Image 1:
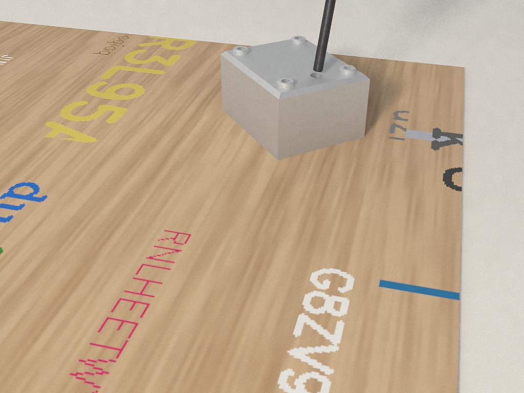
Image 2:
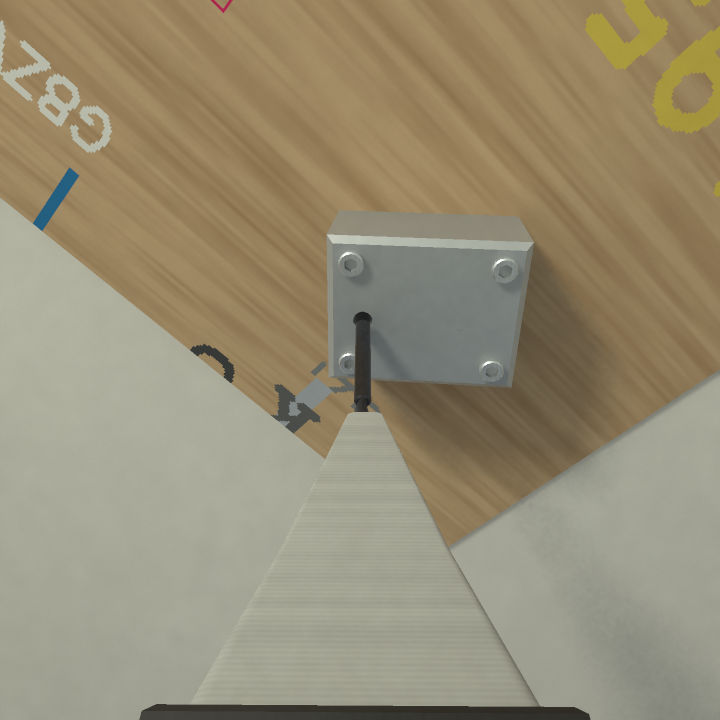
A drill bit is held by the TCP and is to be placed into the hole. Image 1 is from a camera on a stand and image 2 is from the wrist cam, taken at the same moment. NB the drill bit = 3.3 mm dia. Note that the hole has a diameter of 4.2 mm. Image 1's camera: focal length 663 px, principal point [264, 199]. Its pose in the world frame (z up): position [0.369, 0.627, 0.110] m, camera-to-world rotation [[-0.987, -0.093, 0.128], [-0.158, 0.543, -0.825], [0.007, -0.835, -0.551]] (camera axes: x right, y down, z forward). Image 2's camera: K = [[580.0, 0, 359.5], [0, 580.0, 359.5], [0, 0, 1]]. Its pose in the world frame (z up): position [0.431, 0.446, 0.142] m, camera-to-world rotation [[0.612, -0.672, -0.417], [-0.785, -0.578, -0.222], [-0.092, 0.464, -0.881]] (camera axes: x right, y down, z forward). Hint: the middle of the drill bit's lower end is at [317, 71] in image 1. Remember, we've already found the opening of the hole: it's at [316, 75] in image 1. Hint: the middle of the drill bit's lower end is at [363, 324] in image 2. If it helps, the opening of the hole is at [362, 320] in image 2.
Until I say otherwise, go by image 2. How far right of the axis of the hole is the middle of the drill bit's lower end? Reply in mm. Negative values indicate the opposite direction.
0.2

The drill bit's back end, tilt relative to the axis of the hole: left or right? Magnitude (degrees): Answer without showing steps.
right, 7°

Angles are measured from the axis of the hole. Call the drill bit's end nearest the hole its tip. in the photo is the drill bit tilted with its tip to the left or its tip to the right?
left

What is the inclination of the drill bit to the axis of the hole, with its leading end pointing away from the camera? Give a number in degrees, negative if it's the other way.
-11
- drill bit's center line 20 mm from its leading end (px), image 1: [329, 9]
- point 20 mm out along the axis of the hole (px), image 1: [319, 15]
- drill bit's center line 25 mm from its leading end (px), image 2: [362, 403]
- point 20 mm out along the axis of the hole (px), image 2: [353, 362]
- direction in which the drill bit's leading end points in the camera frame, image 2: [0.01, -0.64, 0.77]
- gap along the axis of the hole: 1.3 mm
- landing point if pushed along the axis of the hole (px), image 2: [363, 322]
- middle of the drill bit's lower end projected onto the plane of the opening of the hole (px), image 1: [317, 74]

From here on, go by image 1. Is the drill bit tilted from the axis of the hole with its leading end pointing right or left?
left

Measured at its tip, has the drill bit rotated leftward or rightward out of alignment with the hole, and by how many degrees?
Leftward, 7°
